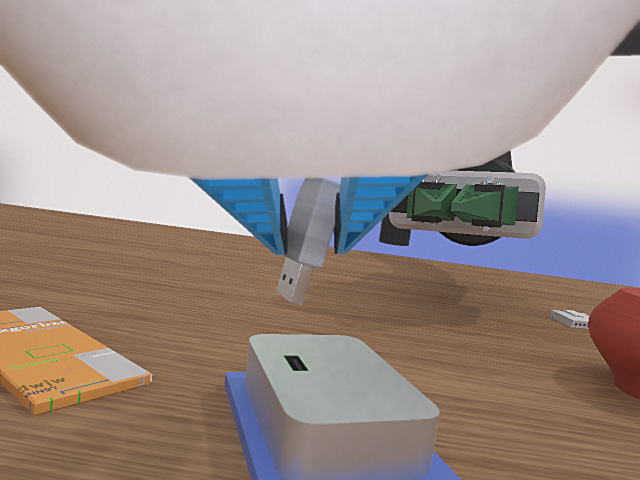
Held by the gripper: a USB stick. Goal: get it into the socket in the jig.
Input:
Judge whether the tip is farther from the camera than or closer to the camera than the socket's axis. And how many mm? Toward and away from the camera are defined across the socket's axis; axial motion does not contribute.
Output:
2.4 mm farther

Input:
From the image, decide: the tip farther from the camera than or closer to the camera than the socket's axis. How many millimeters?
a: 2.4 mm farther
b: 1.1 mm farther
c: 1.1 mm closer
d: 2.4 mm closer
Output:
a

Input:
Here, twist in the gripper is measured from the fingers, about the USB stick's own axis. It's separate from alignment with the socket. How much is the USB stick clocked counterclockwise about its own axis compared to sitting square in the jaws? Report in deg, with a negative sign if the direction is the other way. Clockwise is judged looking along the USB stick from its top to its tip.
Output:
26.0

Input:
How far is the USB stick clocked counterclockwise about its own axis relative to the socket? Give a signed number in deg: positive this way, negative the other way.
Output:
8.1

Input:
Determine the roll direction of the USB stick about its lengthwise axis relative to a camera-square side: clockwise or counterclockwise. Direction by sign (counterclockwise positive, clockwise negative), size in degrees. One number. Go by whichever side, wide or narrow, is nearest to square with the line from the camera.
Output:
26.1

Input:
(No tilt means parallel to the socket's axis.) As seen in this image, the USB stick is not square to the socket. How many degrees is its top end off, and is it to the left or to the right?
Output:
10.2 degrees, to the right

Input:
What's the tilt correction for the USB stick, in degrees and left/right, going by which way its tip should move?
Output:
10.2° right

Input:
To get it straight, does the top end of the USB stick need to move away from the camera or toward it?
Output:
Toward

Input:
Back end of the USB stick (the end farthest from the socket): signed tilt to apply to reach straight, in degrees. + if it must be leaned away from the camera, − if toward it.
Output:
-4.3°

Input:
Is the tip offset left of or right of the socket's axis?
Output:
left
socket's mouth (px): (295, 362)
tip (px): (288, 298)
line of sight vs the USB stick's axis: 80.7°
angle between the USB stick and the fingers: 70.4°
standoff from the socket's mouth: 19.2 mm
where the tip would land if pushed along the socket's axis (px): (281, 358)
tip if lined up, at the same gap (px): (302, 301)
